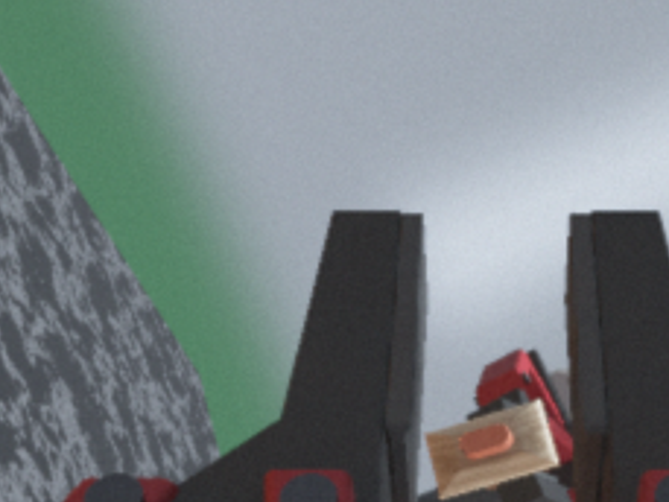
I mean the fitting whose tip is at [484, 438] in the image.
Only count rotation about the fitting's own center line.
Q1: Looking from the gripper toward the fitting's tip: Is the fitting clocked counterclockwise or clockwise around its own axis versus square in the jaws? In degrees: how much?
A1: Counterclockwise, 9°

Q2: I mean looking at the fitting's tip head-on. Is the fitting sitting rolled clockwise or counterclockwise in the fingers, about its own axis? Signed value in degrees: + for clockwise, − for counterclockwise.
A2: 9
